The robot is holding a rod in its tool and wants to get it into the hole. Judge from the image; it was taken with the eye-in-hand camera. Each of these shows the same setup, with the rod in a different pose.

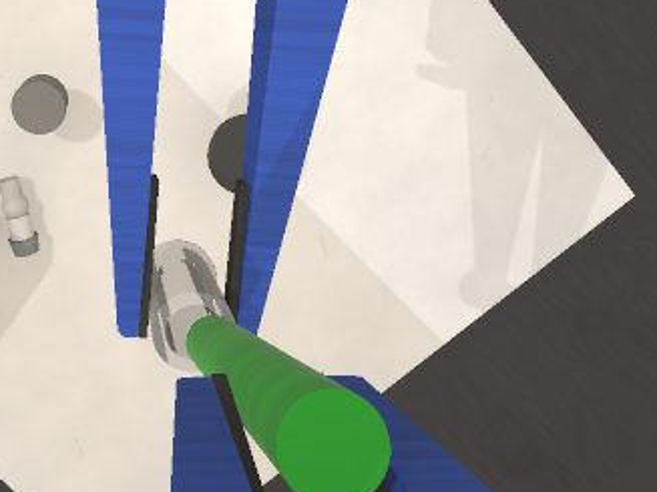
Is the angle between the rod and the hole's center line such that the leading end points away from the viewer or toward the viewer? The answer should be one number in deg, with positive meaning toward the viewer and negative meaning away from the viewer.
-14
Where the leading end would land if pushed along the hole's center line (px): (208, 328)

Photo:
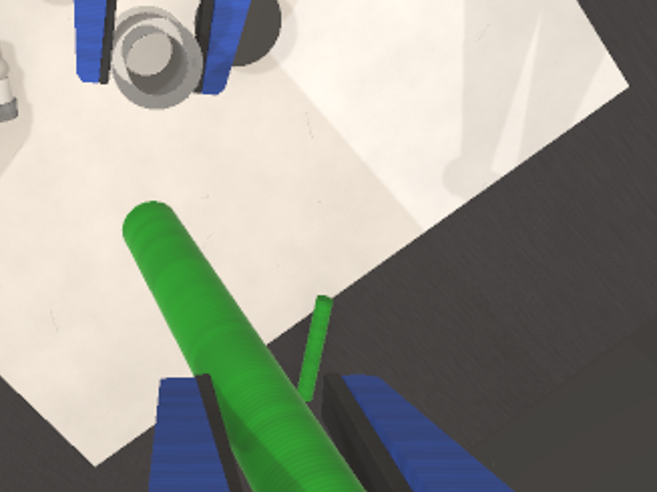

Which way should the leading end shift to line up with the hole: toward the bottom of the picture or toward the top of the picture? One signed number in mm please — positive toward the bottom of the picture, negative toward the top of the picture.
-29.1

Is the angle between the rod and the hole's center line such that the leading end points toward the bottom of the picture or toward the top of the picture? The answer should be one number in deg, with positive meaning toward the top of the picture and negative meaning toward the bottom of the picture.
10
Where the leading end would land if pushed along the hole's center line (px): (147, 213)
